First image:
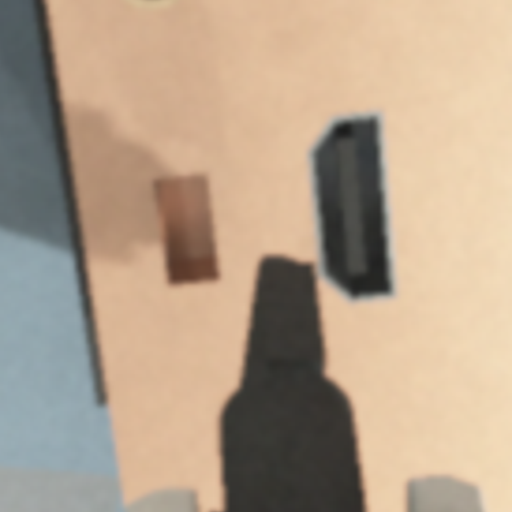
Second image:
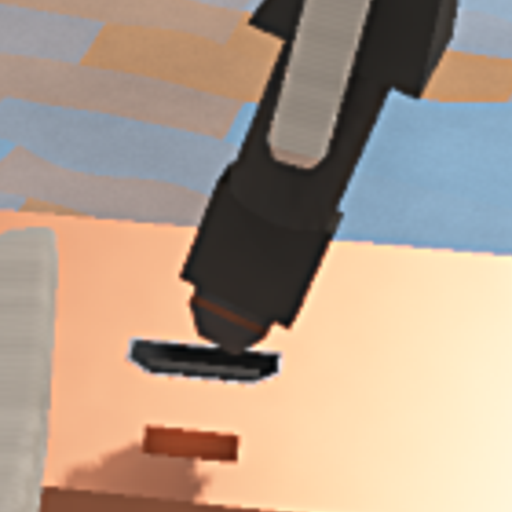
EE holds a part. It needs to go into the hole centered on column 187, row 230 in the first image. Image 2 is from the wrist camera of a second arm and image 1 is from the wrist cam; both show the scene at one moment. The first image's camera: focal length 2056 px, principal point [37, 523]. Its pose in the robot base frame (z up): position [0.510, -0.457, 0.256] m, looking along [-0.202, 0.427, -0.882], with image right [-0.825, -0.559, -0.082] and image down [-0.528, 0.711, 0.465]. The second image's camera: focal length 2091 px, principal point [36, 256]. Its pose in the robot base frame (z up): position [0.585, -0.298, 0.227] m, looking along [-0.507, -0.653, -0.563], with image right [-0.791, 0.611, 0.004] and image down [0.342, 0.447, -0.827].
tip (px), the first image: [271, 276]
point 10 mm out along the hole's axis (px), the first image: [184, 275]
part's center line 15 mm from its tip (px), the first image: [284, 402]
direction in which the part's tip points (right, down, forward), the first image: [0.02, -0.68, 0.73]
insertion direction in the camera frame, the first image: [0.08, -0.47, 0.88]
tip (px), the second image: [219, 341]
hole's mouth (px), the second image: [190, 444]
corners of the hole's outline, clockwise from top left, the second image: [145, 424], [240, 434], [236, 463], [140, 453]
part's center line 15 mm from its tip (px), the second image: [272, 217]
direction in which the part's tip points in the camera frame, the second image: [-0.27, 0.78, 0.57]
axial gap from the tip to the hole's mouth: 8 mm
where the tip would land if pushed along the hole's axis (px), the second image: [215, 404]
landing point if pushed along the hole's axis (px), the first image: [269, 241]
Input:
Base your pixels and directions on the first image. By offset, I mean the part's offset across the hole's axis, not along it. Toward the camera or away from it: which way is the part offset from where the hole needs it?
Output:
Away
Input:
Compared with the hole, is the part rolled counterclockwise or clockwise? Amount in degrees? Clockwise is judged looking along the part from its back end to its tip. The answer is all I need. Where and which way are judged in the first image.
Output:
13° clockwise
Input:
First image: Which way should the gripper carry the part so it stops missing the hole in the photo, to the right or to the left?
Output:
It should carry it to the left.
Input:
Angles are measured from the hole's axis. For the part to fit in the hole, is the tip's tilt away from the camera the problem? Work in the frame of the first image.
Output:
No
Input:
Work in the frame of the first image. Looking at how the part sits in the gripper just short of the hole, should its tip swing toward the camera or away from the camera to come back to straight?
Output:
Its tip should swing 15° away from the camera.
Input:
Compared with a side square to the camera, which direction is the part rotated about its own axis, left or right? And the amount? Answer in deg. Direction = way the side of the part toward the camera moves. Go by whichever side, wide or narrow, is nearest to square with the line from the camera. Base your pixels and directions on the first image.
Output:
12° right
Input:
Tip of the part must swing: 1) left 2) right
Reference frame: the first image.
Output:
2
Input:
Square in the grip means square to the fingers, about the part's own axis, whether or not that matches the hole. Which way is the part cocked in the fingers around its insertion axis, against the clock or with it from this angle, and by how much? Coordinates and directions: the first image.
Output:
With the clock, 8°
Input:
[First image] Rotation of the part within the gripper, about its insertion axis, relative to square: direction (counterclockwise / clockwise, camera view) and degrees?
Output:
clockwise, 8°
